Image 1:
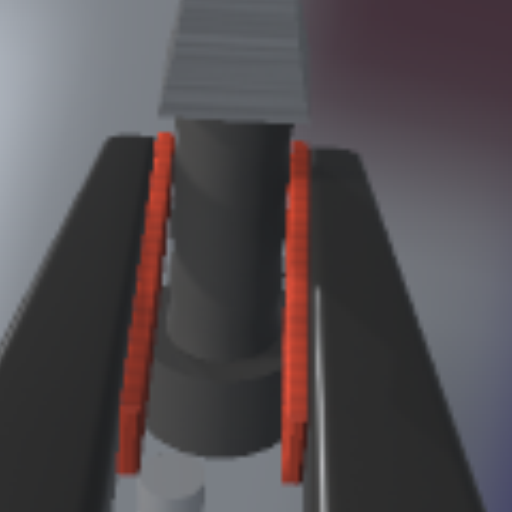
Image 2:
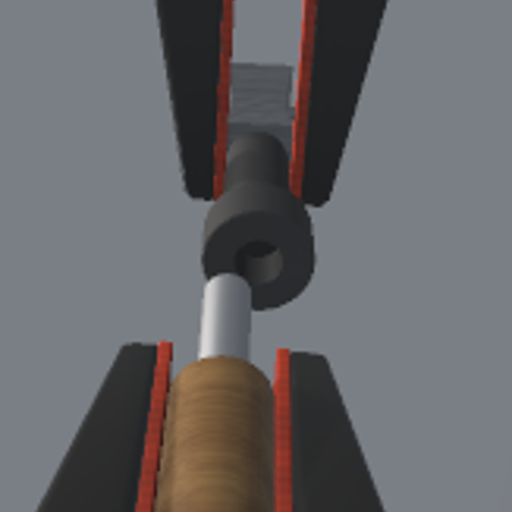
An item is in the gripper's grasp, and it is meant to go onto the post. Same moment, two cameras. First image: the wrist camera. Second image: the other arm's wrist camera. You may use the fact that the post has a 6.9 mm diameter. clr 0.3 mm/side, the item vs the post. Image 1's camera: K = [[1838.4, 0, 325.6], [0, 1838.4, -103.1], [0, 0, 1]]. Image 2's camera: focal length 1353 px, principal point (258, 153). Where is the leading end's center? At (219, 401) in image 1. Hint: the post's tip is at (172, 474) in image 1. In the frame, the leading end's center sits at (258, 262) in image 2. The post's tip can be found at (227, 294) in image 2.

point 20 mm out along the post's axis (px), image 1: (181, 321)
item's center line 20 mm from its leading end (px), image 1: (228, 239)
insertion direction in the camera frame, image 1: [-0.08, 0.90, 0.43]
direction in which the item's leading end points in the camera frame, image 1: [-0.07, 0.91, 0.42]
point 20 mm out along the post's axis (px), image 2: (231, 228)
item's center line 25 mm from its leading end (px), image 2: (257, 189)
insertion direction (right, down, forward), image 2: [-0.01, 0.43, -0.90]
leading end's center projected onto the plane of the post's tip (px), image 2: (257, 296)
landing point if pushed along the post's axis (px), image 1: (214, 476)

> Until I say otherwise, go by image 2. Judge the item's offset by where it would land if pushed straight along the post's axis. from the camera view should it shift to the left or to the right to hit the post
to the left

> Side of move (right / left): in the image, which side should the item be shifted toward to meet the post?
Left

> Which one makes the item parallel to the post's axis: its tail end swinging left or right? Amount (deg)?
0.9° right
